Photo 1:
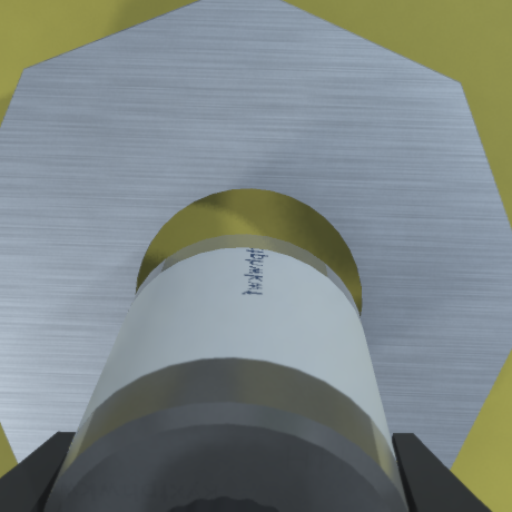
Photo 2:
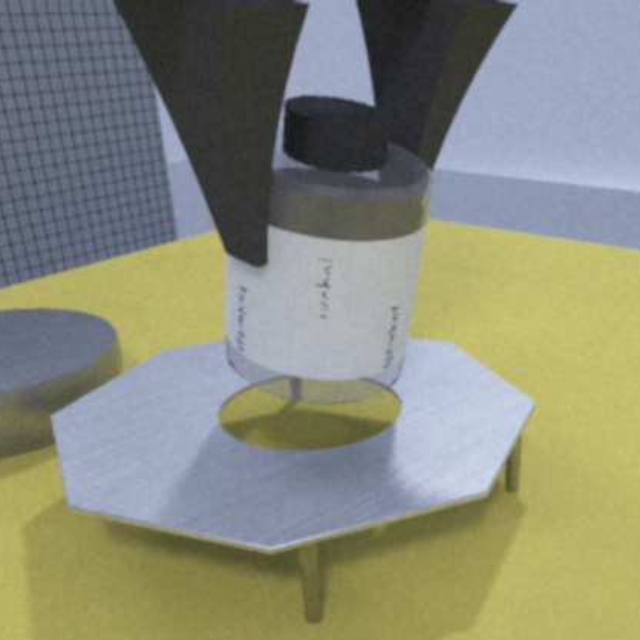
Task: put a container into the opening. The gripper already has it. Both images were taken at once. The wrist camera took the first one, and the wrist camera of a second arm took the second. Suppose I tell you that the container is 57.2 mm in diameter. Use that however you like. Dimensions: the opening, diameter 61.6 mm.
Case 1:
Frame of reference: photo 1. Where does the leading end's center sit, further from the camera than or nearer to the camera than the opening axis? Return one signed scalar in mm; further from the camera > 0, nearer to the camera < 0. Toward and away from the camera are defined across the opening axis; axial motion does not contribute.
4.1
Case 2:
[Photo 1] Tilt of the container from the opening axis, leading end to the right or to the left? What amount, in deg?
Left, 3°
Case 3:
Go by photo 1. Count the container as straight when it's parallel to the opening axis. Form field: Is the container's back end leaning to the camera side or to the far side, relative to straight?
The back end leans 11° to the far side.
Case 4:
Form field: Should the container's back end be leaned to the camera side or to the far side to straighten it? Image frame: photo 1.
The back end should be leaned 11° to the camera side.
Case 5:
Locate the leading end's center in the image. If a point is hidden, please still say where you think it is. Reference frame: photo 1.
(244, 339)
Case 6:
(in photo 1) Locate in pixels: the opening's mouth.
(248, 301)
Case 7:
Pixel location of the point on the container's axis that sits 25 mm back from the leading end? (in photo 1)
(239, 404)
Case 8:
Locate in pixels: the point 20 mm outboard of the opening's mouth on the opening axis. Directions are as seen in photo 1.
(244, 325)
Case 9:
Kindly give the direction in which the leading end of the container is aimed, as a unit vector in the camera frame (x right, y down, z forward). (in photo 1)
[0.00, -0.30, 0.95]
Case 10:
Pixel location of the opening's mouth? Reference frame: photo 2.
(311, 407)
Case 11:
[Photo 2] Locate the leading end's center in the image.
(315, 359)
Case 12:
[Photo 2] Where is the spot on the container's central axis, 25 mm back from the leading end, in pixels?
(322, 287)
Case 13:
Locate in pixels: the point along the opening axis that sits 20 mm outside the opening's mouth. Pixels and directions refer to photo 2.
(306, 351)
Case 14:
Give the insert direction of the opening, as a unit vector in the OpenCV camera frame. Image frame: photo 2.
[0.00, 0.87, 0.49]
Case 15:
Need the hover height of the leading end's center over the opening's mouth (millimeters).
18.5 mm
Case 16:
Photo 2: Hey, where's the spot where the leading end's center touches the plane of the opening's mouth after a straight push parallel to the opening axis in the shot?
(319, 410)
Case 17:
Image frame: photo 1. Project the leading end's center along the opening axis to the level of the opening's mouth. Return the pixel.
(248, 316)
